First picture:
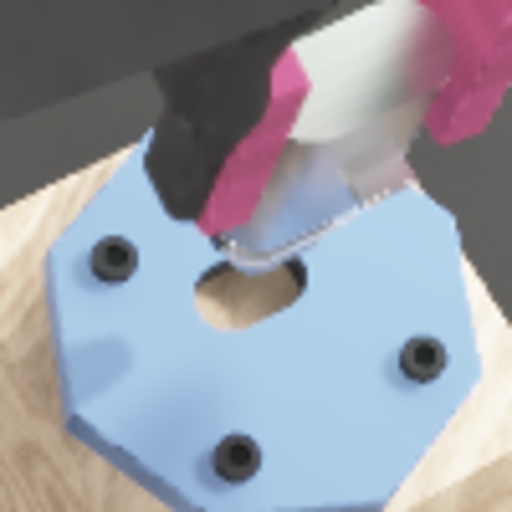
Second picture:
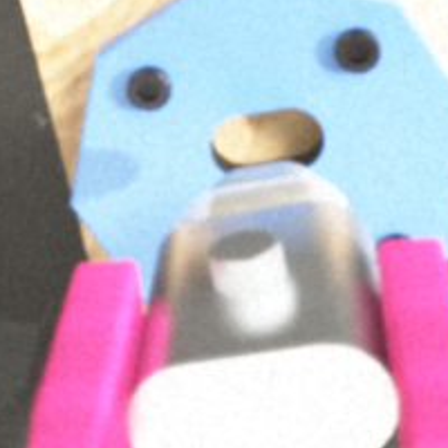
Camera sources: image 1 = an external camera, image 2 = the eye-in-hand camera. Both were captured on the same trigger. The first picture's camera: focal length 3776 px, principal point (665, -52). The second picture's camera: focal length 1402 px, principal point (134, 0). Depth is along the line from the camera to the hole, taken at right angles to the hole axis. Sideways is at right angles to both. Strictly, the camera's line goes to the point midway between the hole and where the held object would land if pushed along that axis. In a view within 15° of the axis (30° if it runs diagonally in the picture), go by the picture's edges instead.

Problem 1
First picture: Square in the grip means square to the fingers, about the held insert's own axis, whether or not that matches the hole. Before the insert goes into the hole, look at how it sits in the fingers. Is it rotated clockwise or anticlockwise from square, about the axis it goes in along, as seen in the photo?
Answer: It's rotated anticlockwise from square.
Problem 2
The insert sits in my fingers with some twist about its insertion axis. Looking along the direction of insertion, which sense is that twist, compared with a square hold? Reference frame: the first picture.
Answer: Counterclockwise
